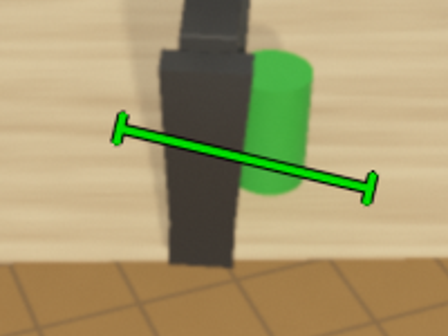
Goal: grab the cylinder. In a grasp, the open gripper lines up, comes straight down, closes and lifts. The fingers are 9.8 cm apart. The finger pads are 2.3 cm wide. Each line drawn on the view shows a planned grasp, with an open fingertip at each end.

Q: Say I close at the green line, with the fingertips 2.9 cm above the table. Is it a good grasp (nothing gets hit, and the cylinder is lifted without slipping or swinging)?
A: No
